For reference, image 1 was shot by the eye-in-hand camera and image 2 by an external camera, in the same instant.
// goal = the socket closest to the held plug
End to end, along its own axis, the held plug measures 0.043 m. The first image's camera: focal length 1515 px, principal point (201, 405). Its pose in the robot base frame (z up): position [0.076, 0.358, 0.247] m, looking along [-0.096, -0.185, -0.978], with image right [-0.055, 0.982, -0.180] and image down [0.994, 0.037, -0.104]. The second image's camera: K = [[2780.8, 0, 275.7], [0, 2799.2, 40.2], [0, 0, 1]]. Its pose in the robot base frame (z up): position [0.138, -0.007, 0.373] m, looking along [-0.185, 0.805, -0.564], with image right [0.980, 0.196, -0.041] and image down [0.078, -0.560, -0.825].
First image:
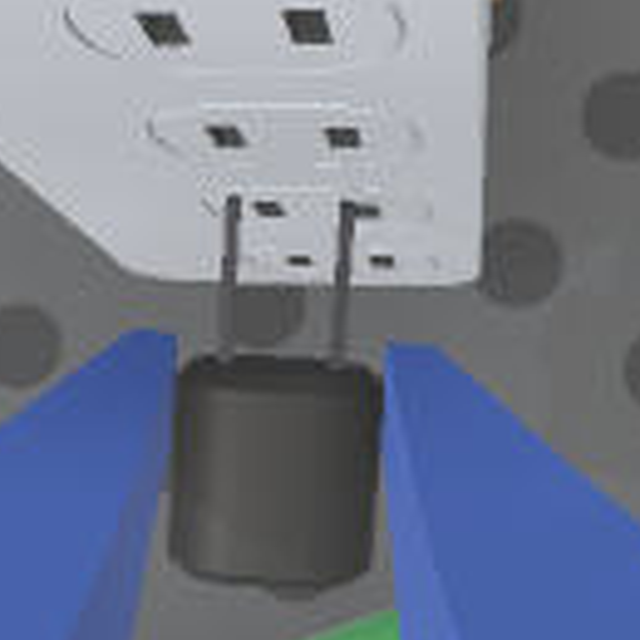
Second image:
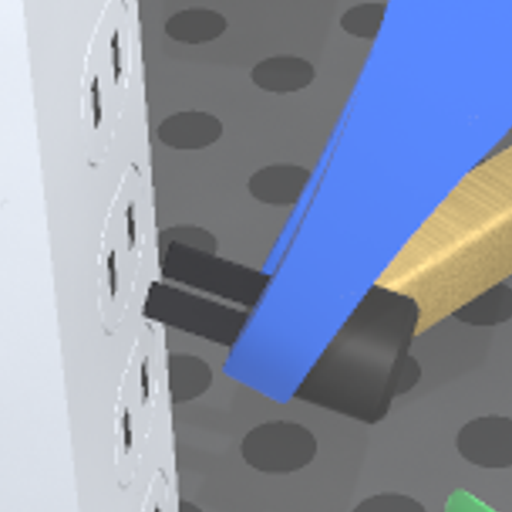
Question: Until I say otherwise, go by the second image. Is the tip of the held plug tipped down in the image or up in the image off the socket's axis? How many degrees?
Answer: 14 degrees up
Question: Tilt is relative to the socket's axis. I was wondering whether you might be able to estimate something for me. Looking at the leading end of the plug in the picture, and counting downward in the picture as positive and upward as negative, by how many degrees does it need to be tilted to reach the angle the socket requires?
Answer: +14°
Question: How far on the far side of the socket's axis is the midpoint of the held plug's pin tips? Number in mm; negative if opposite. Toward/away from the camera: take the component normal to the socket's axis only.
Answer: 3.7
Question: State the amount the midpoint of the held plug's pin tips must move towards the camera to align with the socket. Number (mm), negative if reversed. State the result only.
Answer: 3.7
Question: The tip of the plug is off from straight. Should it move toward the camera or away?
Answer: away
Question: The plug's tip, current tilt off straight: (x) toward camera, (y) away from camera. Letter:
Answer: x
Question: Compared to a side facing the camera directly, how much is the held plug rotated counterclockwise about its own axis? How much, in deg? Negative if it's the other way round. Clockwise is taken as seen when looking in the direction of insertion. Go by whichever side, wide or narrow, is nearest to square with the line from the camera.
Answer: 34
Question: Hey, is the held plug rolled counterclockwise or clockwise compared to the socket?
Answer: clockwise
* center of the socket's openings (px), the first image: (284, 137)
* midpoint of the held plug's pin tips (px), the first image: (290, 198)
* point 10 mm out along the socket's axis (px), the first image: (280, 228)
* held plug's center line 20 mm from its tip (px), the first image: (280, 375)
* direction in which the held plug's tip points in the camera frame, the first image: [0.05, -0.98, -0.18]
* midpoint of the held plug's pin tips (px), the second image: (156, 277)
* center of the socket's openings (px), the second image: (121, 249)
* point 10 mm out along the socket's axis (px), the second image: (181, 254)
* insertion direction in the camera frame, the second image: [-0.98, -0.08, 0.18]
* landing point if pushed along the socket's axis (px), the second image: (124, 274)
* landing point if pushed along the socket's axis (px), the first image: (293, 151)
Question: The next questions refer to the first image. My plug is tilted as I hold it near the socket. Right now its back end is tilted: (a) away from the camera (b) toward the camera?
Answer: a
